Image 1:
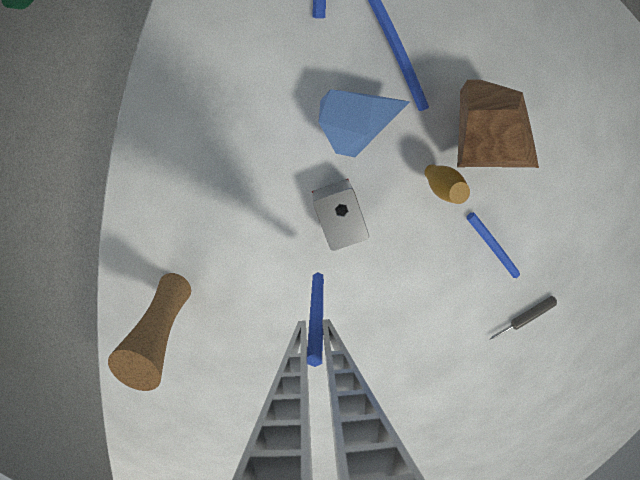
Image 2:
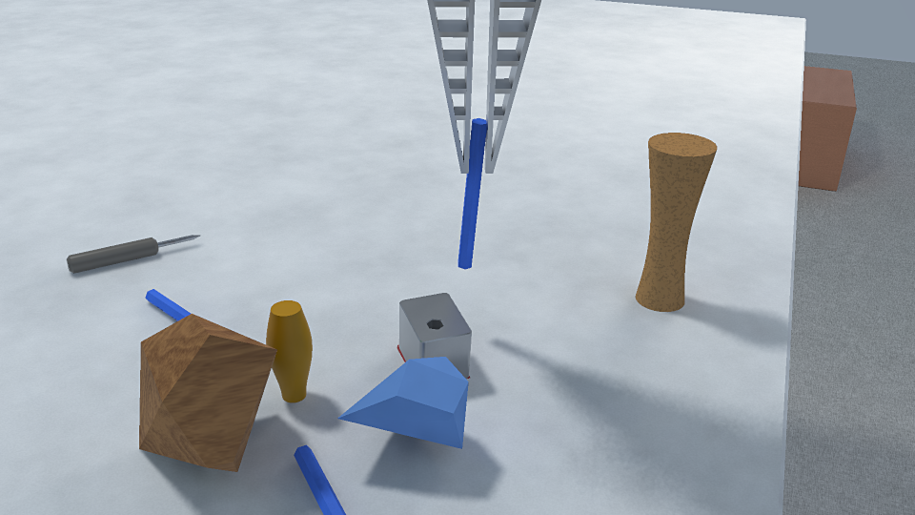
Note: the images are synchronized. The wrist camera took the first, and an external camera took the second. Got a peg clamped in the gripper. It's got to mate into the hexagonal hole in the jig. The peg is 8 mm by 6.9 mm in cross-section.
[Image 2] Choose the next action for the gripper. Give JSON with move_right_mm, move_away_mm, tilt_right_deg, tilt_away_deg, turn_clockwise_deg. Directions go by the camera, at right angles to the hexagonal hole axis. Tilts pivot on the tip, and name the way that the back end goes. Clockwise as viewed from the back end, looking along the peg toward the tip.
{"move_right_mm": -13.3, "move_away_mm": -42.8, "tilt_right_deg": -2, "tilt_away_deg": -1, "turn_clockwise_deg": -18}
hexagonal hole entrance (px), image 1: (341, 210)
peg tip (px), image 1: (318, 277)
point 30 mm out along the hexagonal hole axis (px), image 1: (346, 225)
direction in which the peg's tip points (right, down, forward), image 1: [0.01, -0.38, 0.93]
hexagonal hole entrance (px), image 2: (435, 324)
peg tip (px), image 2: (464, 265)
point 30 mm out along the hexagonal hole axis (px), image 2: (437, 272)
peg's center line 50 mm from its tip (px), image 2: (473, 179)
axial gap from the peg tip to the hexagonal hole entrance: 6 mm
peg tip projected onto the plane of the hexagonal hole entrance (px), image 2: (464, 275)
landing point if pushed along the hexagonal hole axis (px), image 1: (318, 273)
